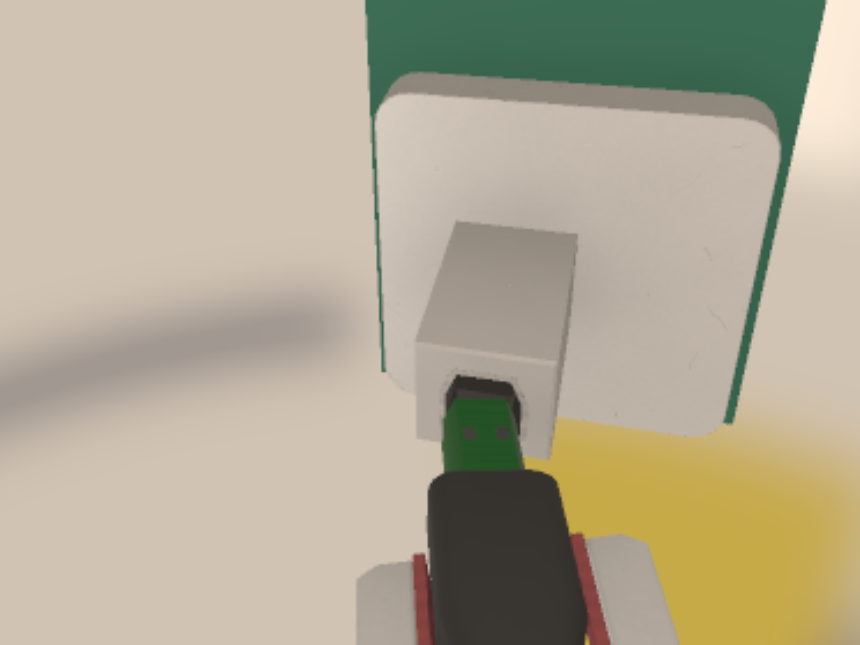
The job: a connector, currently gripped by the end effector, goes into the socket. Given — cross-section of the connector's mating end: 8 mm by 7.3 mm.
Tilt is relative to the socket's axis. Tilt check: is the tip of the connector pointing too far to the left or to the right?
left
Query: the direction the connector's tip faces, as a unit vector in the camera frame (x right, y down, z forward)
[0.00, -0.50, 0.87]
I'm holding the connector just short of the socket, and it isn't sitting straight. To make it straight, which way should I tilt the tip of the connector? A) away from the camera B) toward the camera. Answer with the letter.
B
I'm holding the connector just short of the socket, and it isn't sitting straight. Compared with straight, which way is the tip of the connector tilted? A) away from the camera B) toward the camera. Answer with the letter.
A
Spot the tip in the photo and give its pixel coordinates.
[478, 422]
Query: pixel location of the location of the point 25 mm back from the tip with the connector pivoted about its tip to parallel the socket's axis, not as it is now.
[432, 615]
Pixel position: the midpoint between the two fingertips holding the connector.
[500, 567]
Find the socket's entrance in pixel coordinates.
[482, 404]
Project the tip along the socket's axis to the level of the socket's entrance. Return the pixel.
[482, 404]
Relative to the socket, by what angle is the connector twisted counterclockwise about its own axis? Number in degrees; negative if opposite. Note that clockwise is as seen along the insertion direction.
-2
